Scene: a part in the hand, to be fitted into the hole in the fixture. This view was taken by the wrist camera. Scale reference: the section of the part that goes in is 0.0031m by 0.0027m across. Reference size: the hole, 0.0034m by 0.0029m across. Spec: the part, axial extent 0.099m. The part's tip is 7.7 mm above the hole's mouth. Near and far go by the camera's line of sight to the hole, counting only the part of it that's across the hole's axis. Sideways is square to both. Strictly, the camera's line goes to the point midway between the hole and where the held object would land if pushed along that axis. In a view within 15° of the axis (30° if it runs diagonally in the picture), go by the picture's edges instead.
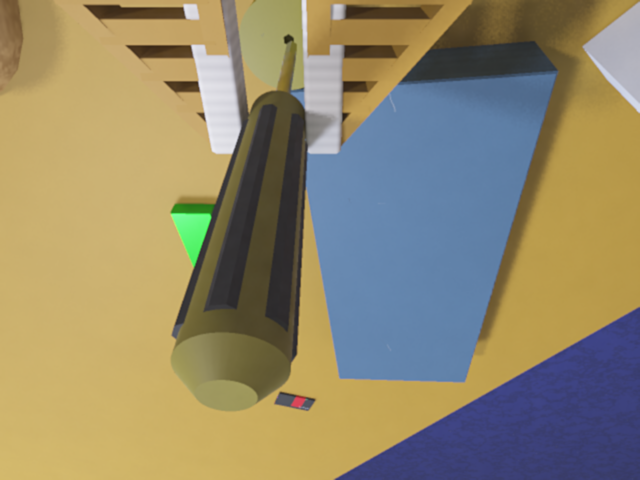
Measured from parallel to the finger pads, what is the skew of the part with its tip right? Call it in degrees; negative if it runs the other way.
0.0
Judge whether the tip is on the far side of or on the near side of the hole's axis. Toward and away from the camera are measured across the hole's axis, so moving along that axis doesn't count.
near side
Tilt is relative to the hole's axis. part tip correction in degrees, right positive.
2.7
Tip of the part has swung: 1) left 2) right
1
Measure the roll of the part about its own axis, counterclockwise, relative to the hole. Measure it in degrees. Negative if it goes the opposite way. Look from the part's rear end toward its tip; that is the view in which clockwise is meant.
-0.5
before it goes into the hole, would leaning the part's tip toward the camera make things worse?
no
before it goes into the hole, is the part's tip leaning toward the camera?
no
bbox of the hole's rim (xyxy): [283, 34, 294, 45]
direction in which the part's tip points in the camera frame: [0.00, -0.66, 0.76]
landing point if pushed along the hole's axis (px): [295, 36]
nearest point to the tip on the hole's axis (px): [284, 50]
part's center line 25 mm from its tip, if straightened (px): [276, 87]
